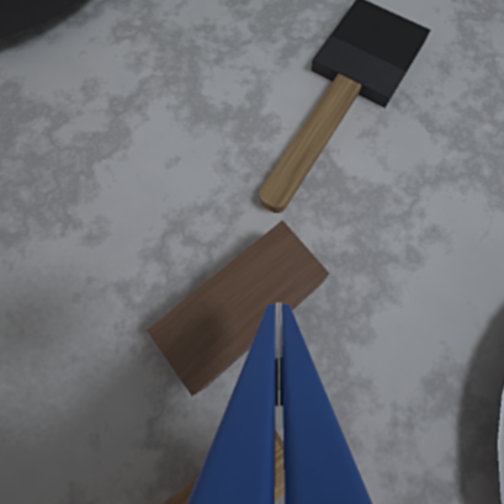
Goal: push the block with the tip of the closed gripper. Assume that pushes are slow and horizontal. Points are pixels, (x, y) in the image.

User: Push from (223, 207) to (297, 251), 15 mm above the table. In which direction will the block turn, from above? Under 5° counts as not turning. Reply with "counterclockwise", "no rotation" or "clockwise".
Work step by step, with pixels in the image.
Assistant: In the image, it goes mostly right.
The center of mass is at (243, 304).
The push's line passes above the center of mass.
Pushing right, above the center of mass, turns it clockwise.
Answer: clockwise
